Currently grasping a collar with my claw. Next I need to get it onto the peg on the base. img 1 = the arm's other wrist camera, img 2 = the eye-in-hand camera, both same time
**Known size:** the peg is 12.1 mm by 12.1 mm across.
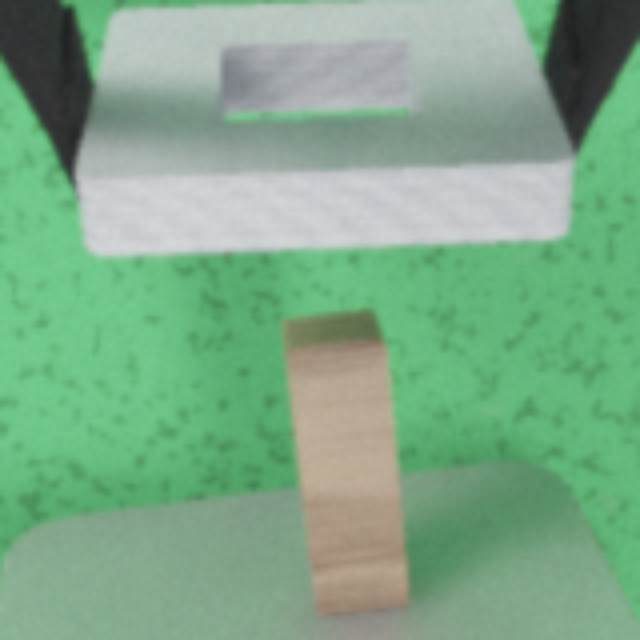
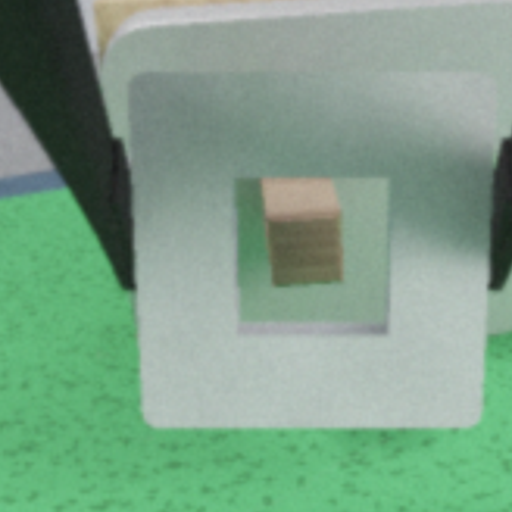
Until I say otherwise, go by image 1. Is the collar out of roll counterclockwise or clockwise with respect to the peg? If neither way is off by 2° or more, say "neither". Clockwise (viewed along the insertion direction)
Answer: Clockwise

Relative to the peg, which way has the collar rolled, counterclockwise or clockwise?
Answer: Clockwise

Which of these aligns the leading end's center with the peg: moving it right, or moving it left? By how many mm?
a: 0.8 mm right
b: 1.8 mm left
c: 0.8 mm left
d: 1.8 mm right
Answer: c

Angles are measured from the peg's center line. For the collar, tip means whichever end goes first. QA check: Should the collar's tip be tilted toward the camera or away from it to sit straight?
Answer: The tip should be tilted 9.1° toward the camera.

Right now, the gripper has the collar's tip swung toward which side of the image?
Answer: Left

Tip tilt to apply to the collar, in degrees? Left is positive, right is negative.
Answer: -4.0°

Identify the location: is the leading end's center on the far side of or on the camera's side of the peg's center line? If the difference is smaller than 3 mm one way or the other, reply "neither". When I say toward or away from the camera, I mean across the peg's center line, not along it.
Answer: Camera's side

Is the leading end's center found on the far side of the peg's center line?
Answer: No
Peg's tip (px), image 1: [331, 327]
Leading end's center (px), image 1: [320, 147]
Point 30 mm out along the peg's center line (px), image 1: [306, 87]
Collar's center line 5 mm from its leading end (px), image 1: [319, 105]
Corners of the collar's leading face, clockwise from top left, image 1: [119, 74], [507, 61], [572, 239], [83, 257]
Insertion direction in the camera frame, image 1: [0.10, 0.90, 0.43]
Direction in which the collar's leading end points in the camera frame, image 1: [0.02, 0.82, 0.57]
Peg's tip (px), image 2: [306, 251]
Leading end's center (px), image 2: [312, 249]
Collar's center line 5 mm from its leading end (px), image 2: [312, 255]
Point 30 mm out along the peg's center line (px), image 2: [320, 315]
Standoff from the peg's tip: 24.9 mm
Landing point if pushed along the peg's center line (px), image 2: [301, 203]
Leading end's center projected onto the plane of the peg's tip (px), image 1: [340, 351]
